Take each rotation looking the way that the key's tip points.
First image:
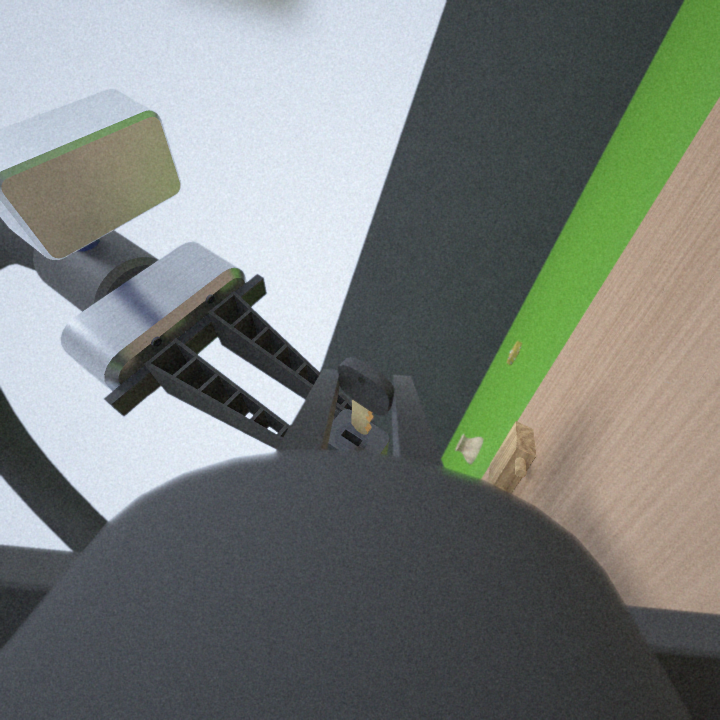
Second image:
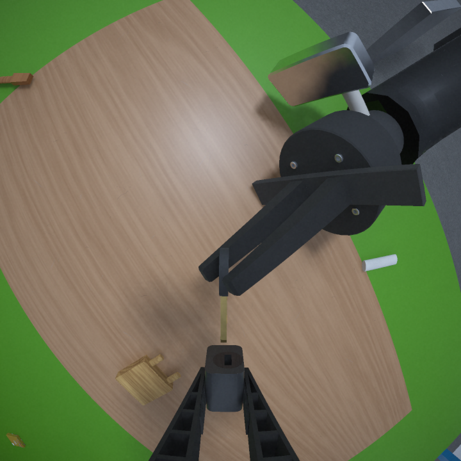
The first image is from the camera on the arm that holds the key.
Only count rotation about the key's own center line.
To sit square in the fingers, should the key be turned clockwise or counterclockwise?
Counterclockwise
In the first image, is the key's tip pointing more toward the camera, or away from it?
Away
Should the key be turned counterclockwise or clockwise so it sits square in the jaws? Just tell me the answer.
Counterclockwise
